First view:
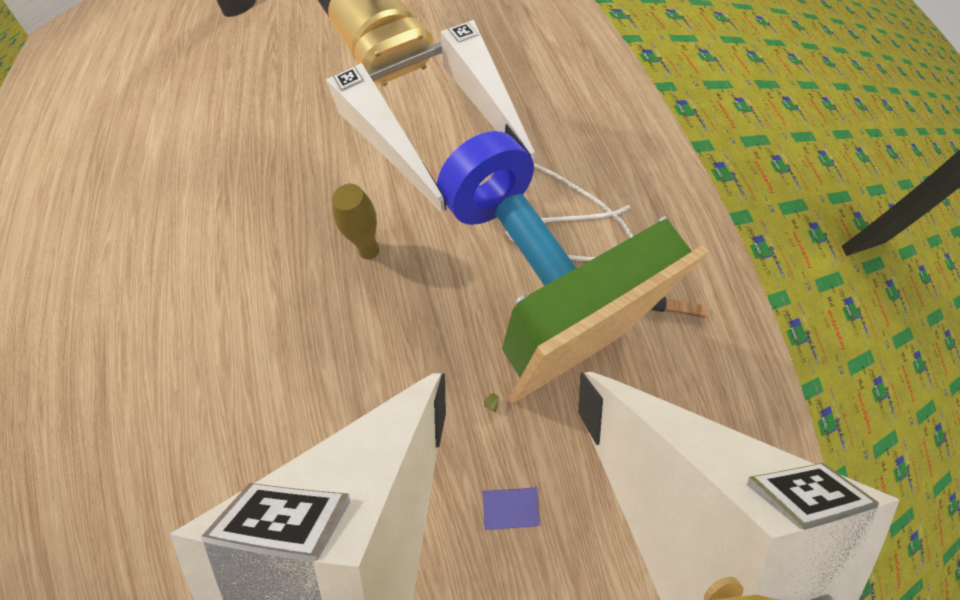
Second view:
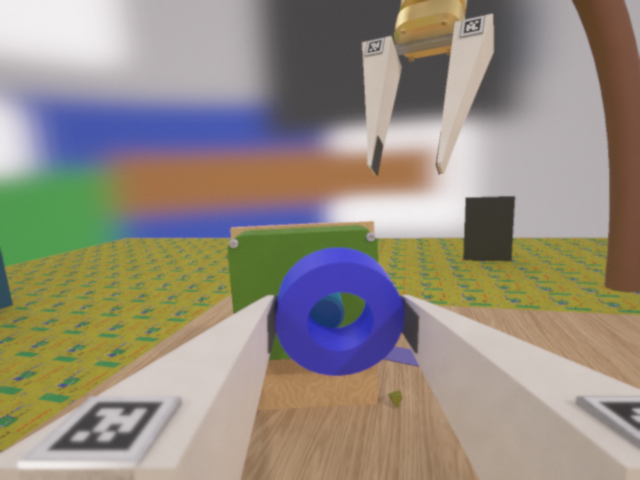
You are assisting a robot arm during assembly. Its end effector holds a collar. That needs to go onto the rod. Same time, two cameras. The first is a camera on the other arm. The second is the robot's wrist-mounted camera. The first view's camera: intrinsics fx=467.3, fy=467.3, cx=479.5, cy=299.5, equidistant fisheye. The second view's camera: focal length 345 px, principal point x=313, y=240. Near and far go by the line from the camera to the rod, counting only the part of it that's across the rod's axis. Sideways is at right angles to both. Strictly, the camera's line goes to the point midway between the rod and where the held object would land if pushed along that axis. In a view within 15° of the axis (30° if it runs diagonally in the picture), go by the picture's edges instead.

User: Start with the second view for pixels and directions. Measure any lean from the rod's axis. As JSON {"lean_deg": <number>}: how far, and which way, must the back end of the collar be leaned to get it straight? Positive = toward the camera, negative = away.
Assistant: {"lean_deg": 7.8}
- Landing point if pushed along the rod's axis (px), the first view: x=501, y=198
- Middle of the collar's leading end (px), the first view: x=495, y=189
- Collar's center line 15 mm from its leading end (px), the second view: x=339, y=317
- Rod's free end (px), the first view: x=508, y=203
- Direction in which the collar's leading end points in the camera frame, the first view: [0.53, 0.74, -0.41]

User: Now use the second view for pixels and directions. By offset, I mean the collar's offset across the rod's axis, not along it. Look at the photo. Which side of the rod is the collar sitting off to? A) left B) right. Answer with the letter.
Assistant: B

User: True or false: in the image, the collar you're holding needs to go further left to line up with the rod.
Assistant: True
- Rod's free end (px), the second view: x=324, y=315

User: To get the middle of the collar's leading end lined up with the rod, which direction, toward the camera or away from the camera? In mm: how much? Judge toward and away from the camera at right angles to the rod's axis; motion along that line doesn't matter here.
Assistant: Away, 9.7 mm

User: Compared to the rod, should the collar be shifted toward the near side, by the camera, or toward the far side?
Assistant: Toward the far side, 9.7 mm.
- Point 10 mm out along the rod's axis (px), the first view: x=500, y=192
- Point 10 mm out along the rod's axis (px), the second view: x=325, y=323
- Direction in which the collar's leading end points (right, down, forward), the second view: [-0.05, -0.31, 0.95]
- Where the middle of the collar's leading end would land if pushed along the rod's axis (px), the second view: x=334, y=296
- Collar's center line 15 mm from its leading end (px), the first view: x=482, y=174

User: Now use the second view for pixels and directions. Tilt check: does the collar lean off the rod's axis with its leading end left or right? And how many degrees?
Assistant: Left, 1.2°
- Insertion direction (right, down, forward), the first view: [0.51, 0.81, -0.29]
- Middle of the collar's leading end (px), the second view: x=335, y=302
